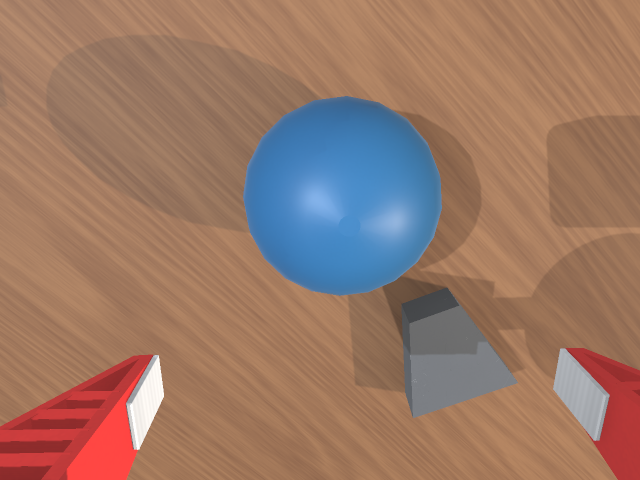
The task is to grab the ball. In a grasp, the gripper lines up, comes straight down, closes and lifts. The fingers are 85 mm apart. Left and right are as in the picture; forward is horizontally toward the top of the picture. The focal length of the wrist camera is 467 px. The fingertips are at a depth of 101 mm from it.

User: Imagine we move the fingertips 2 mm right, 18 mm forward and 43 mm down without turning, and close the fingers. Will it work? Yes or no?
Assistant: No

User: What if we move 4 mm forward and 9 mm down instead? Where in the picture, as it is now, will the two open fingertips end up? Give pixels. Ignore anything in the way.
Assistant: [171, 336] and [540, 331]

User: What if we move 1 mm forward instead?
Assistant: [159, 372] and [554, 365]

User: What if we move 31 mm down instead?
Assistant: [195, 308] and [500, 304]

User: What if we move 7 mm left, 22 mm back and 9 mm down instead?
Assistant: [153, 432] and [496, 426]

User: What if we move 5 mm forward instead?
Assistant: [159, 354] and [559, 347]

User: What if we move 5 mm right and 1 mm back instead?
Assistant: [184, 378] and [577, 371]
